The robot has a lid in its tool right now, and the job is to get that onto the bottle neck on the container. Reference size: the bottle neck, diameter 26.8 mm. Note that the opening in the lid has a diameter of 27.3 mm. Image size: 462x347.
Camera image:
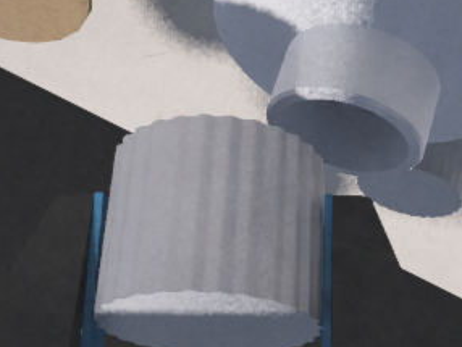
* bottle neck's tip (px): (343, 138)
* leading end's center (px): (221, 168)
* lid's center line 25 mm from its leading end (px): (209, 319)
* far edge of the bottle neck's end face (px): (328, 169)
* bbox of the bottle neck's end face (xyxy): [268, 91, 420, 177]
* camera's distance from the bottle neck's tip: 13.2 cm
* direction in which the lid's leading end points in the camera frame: [0.02, -0.91, 0.41]
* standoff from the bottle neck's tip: 11.2 mm
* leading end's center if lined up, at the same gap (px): (325, 197)
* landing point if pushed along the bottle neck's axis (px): (242, 110)
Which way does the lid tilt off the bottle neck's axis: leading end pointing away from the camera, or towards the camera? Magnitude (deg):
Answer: away, 3°
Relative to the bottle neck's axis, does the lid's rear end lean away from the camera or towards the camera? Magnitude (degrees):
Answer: towards, 3°
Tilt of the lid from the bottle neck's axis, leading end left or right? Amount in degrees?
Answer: left, 14°
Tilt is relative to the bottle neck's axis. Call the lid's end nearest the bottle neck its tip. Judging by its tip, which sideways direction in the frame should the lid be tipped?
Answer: Right
